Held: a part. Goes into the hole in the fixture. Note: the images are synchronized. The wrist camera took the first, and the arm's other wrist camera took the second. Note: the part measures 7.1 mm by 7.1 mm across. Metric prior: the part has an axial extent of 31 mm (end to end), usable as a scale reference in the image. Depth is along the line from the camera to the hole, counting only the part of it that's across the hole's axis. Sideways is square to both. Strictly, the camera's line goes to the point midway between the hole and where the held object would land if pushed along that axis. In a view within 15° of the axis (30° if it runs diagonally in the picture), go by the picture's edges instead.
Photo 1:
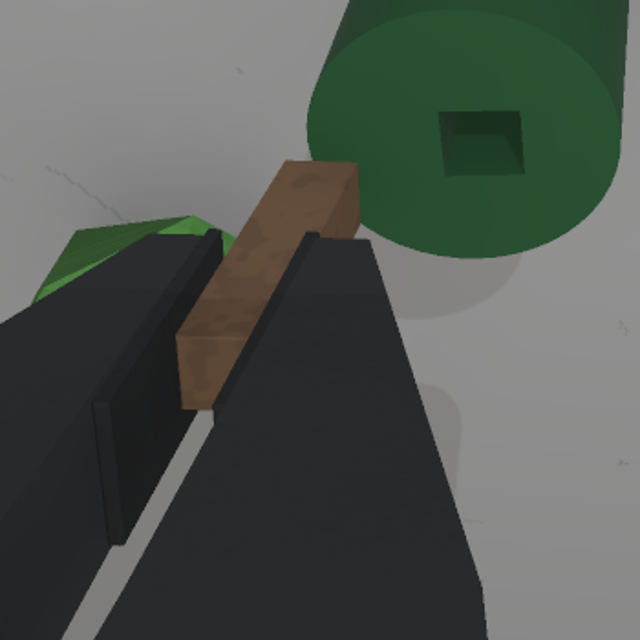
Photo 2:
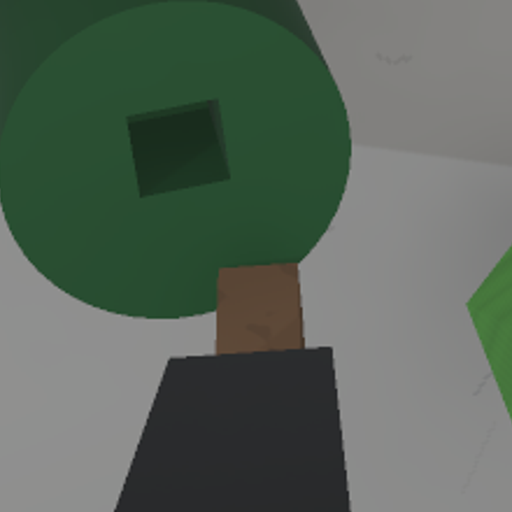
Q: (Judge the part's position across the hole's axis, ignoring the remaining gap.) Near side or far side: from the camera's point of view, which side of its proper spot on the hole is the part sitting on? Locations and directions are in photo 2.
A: Far side
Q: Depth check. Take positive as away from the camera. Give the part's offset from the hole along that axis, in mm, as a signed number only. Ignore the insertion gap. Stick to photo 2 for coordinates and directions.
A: +16.5
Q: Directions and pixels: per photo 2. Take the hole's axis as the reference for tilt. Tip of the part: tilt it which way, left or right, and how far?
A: 10° to the left
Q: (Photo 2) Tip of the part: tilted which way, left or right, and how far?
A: 10° to the right
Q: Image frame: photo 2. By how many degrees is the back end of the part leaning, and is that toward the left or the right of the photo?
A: 10°, toward the left.
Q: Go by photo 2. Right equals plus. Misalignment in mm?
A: 3.4 mm
